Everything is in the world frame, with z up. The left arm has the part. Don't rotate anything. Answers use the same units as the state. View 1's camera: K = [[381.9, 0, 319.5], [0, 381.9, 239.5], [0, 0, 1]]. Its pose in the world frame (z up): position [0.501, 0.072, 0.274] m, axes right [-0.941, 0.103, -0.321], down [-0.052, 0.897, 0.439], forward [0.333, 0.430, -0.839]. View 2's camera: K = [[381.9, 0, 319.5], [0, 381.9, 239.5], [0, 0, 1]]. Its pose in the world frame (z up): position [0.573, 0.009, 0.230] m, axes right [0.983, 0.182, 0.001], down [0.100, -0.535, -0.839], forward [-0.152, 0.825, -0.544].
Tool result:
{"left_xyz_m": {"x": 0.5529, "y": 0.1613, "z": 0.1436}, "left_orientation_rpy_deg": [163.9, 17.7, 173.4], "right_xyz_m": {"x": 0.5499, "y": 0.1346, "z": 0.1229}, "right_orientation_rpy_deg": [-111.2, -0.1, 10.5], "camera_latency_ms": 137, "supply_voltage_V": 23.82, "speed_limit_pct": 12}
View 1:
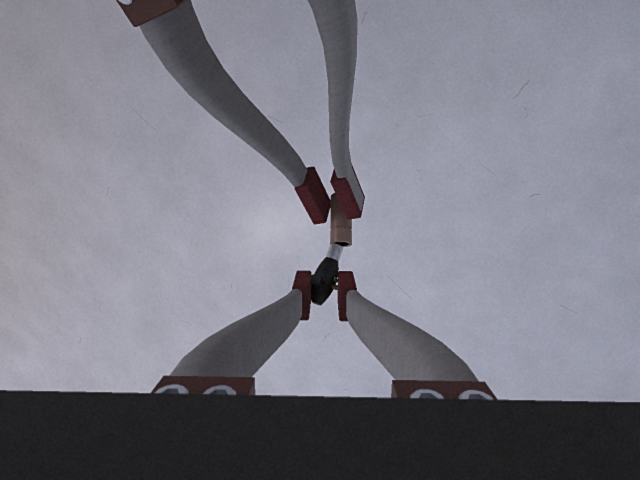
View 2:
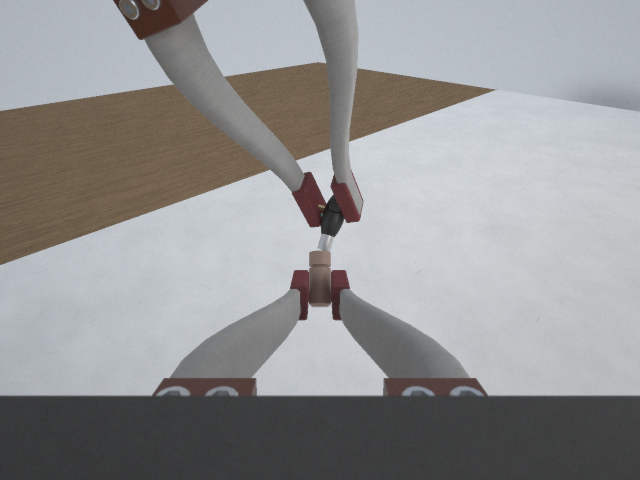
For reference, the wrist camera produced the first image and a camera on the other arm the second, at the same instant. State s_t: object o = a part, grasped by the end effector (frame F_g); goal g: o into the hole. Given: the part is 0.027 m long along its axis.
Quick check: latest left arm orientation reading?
[163.9, 17.7, 173.4]
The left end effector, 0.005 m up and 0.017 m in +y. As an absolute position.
{"x": 0.5529, "y": 0.1783, "z": 0.1486}
